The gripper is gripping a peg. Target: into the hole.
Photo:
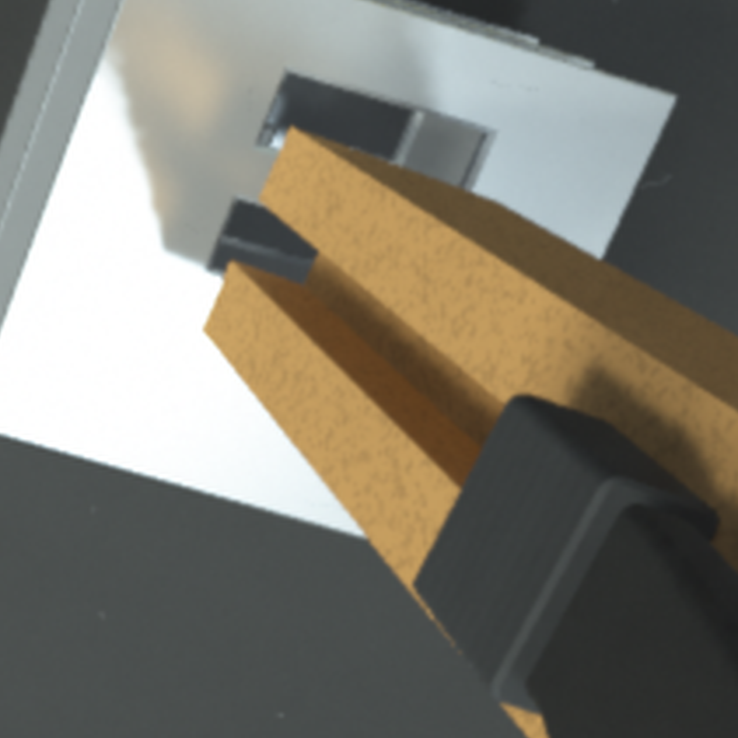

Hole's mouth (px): (349, 203)
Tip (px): (344, 264)
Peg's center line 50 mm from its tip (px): (477, 372)
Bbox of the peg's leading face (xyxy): [215, 135, 475, 388]
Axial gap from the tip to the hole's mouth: 18 mm
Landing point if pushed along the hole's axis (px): (309, 231)
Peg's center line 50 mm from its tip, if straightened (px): (472, 384)
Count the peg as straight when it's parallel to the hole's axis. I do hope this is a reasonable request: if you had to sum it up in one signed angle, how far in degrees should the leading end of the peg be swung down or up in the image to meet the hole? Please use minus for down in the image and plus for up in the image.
+2°
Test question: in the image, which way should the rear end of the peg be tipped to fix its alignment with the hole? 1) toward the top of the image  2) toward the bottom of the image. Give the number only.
2
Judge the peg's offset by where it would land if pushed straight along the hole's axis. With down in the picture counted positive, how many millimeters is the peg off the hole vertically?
5 mm
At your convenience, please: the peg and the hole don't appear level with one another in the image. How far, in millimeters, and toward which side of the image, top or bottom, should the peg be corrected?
Toward the top, 5 mm
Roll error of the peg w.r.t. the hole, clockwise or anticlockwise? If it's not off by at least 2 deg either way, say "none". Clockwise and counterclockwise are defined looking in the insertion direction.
Clockwise
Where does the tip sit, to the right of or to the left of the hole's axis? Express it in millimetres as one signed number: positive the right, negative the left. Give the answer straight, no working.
-6
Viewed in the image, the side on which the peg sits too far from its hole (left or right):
Left
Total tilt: 2 deg
